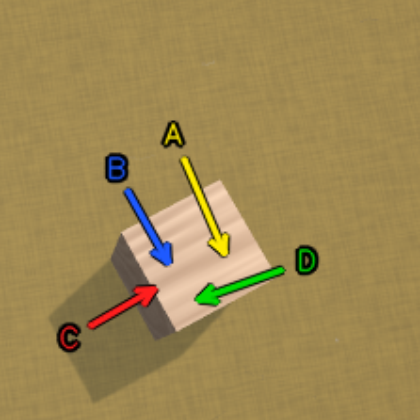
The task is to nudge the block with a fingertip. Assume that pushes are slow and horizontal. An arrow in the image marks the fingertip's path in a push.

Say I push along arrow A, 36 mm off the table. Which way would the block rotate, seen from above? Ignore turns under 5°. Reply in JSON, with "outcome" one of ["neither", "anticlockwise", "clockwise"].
{"outcome": "clockwise"}
